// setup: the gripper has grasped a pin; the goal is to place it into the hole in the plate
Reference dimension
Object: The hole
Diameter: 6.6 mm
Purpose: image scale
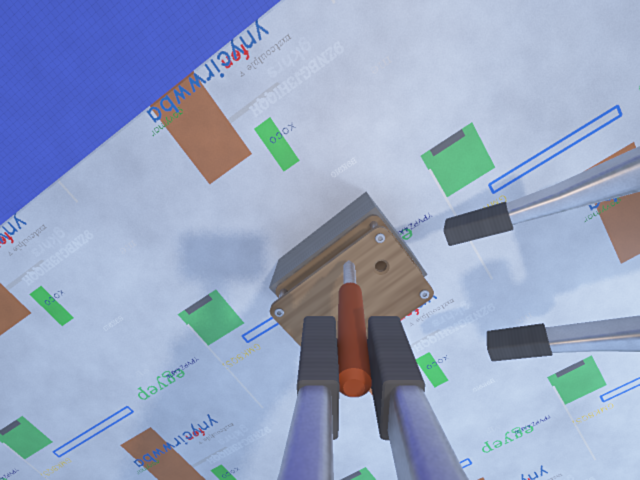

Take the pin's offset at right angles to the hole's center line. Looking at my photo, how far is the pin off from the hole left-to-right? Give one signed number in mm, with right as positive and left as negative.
-16 mm
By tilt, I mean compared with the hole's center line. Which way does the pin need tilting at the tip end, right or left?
Left
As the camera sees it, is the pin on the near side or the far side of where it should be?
the near side
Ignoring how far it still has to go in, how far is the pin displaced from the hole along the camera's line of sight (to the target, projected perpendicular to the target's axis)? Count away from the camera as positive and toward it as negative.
-11 mm
